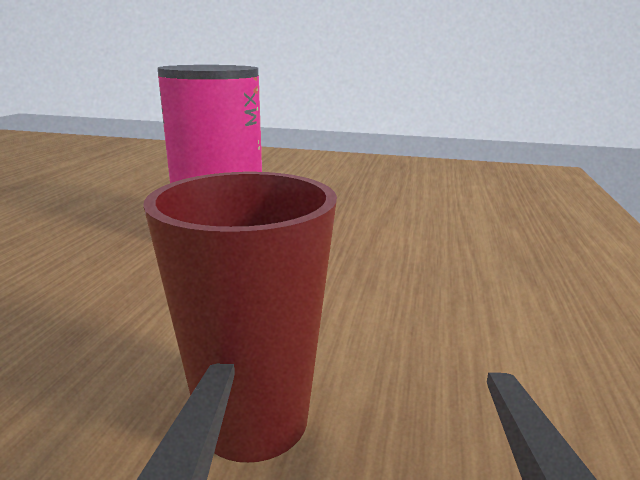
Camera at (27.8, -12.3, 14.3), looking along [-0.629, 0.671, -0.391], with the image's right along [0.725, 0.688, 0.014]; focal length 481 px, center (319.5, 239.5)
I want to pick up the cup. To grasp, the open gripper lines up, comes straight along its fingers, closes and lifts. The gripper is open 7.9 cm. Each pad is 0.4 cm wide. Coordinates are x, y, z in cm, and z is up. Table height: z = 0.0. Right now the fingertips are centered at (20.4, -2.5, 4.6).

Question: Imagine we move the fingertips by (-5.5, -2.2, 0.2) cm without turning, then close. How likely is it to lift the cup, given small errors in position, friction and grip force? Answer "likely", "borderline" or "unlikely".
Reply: borderline

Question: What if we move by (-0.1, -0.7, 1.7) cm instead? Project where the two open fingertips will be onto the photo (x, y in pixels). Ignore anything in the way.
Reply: (210, 329) and (481, 337)
